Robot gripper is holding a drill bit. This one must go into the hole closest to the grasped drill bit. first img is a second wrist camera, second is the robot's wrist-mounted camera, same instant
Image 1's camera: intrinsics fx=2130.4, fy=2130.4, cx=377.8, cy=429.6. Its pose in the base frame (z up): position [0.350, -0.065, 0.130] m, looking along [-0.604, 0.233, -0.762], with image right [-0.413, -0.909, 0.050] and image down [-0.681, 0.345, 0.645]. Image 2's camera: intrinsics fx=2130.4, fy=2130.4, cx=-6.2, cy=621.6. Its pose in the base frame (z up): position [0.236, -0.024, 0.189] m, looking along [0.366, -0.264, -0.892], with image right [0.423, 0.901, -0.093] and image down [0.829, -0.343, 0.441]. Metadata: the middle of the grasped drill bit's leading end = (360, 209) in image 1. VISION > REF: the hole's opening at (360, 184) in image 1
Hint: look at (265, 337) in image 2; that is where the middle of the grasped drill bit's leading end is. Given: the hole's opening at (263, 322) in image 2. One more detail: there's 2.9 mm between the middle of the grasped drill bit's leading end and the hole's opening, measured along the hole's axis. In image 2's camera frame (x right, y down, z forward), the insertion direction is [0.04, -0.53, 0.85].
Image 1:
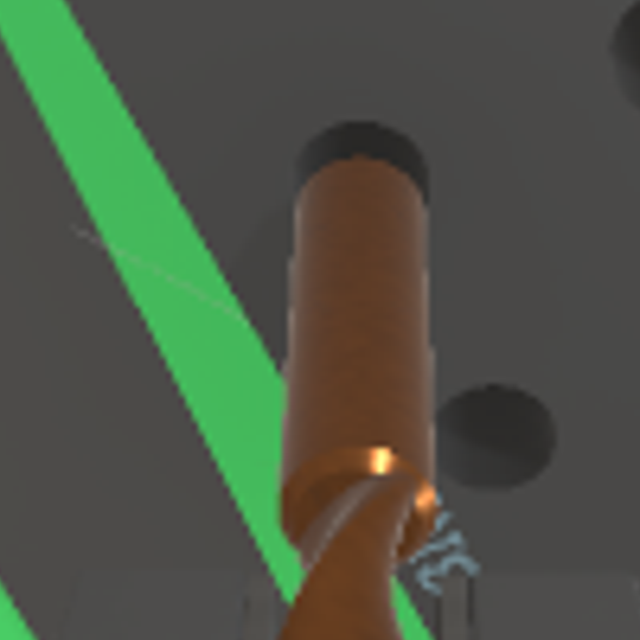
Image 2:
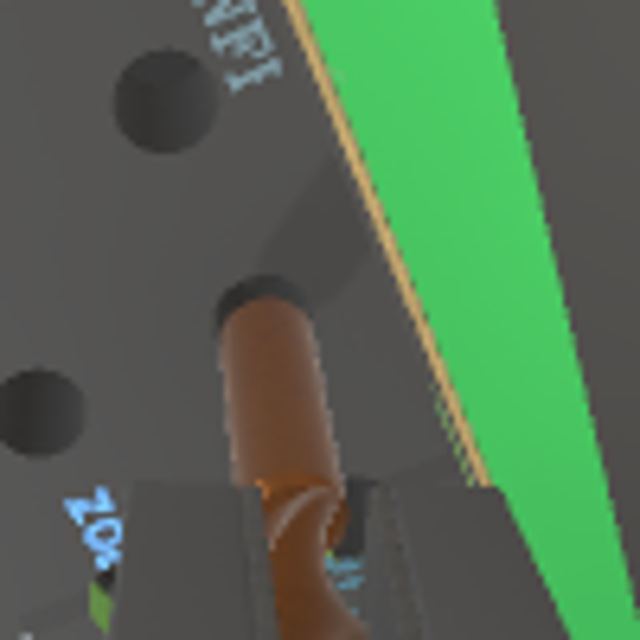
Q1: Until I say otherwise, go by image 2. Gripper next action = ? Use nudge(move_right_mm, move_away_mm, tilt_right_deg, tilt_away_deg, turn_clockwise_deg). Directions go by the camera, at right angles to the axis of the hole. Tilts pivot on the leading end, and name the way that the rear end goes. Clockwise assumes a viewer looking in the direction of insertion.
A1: nudge(0.0, 0.0, 0, 0, 0)
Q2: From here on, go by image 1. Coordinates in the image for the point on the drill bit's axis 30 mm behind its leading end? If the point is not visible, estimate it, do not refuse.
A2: (357, 535)
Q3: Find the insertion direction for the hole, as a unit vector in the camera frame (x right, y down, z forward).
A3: [0.00, -0.56, 0.83]
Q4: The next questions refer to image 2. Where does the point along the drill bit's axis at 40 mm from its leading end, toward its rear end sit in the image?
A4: (307, 613)
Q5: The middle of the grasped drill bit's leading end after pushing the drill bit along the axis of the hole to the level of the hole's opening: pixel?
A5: (263, 321)
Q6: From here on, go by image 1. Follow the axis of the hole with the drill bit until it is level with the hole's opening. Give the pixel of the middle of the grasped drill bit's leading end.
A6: (360, 185)
